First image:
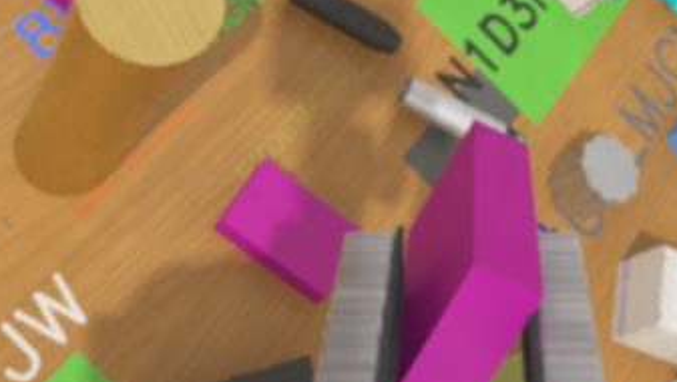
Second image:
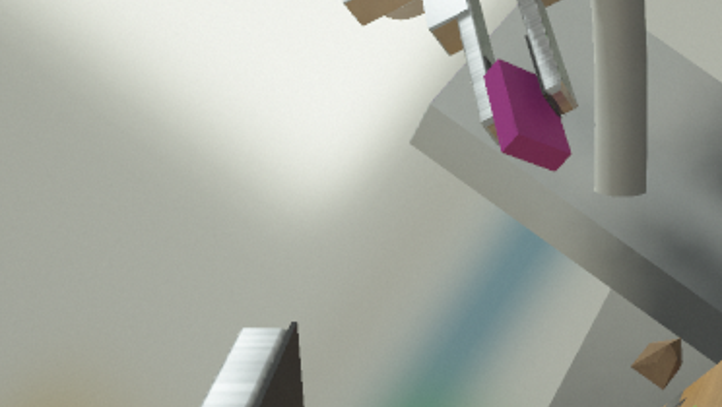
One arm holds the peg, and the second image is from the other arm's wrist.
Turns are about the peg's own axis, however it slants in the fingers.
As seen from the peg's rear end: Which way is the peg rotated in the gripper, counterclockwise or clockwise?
Clockwise

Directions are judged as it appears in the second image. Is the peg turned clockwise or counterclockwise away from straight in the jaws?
Counterclockwise
